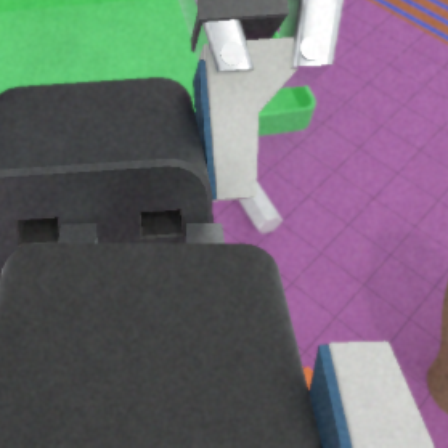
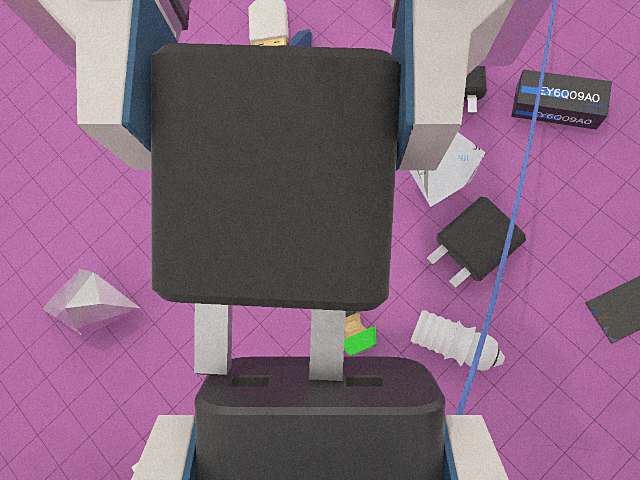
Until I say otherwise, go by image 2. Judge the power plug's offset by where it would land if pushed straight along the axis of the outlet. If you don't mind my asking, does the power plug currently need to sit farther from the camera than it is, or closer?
closer
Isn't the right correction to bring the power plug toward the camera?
Yes
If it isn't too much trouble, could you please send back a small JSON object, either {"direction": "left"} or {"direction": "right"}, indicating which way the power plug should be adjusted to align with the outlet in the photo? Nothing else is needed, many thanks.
{"direction": "right"}
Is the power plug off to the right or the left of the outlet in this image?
The left
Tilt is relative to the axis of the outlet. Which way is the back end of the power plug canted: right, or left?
It's canted right.
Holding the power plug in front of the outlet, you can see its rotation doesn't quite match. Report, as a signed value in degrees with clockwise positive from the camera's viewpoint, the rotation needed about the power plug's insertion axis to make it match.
-2.7 degrees
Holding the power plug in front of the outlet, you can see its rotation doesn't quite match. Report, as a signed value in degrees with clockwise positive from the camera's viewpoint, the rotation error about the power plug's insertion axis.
+2.7 degrees
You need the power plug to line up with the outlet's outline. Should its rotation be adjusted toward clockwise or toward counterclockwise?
It should be adjusted toward counterclockwise.
